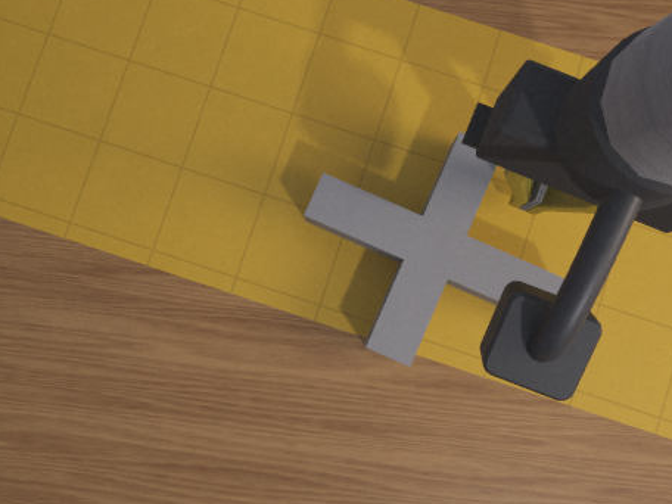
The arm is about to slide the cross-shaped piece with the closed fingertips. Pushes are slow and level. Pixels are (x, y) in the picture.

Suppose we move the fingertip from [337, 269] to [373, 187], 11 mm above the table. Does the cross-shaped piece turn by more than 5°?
Yes
